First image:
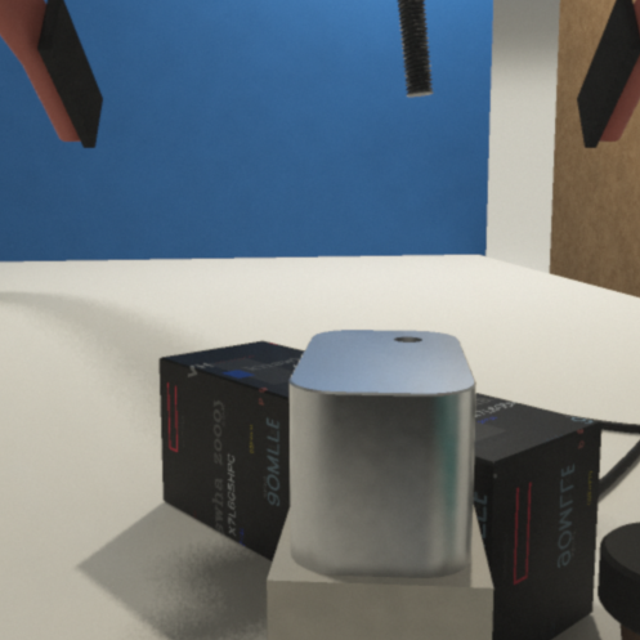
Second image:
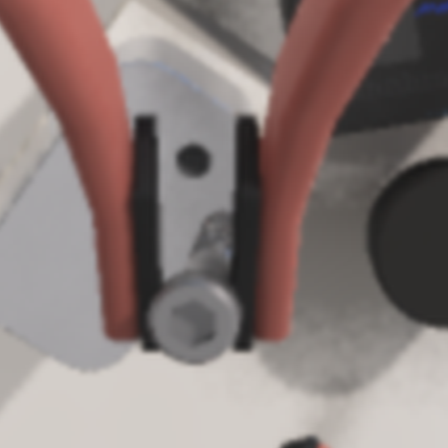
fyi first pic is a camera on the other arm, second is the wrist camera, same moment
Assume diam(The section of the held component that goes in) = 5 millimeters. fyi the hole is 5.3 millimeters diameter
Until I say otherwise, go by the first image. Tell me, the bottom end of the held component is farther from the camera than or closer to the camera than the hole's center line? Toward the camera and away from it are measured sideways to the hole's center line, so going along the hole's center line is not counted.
Farther
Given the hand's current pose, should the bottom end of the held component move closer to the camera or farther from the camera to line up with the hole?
Closer
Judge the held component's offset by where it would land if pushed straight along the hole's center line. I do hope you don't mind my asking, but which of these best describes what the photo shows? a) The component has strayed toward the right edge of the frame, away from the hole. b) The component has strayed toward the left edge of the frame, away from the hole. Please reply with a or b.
a
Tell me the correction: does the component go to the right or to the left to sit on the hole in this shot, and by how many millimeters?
To the left, 1.4 millimeters
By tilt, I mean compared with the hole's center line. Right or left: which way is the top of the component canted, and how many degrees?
Left, 6.4 degrees
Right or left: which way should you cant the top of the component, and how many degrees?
Right, 6.4 degrees
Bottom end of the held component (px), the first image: [419, 95]
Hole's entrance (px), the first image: [408, 339]
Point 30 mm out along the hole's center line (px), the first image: [410, 171]
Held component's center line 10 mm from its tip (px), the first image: [414, 37]
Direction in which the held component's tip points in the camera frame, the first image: [0.11, 0.99, 0.12]
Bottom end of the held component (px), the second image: [222, 231]
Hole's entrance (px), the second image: [193, 161]
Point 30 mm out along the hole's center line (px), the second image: [192, 216]
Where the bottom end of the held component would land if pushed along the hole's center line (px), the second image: [217, 146]
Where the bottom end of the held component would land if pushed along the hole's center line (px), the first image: [416, 335]
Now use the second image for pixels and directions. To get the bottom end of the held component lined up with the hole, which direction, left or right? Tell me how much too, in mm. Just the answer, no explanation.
3.4 mm left
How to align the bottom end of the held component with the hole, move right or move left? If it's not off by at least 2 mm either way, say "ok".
Left
